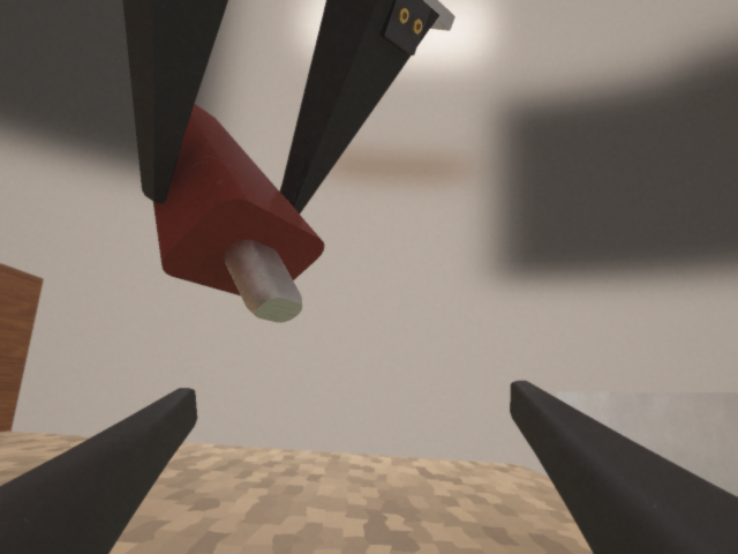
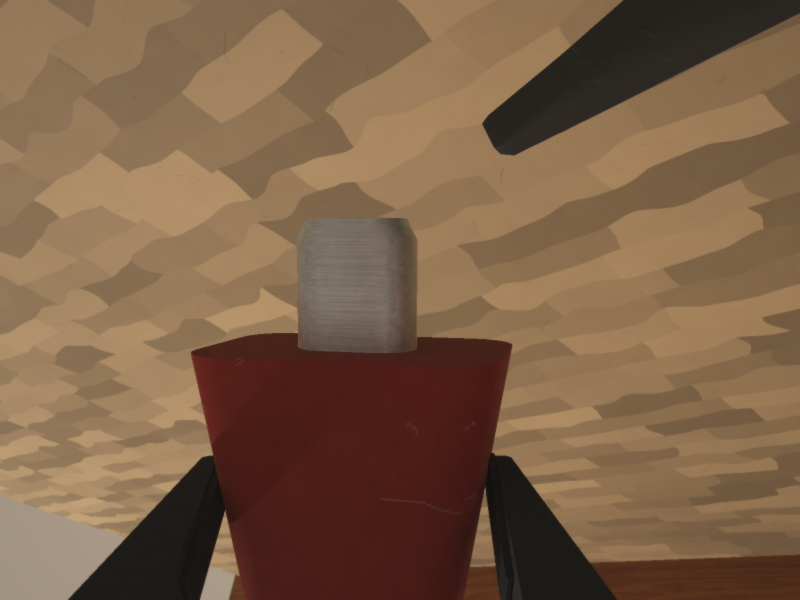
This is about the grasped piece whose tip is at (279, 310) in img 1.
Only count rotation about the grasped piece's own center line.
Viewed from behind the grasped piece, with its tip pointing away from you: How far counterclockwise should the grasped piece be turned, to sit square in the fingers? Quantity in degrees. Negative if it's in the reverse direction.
-14.1
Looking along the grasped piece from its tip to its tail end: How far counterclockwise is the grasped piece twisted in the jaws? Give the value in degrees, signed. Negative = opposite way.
-14.1
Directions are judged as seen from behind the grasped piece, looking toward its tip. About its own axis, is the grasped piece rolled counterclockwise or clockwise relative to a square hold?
Counterclockwise
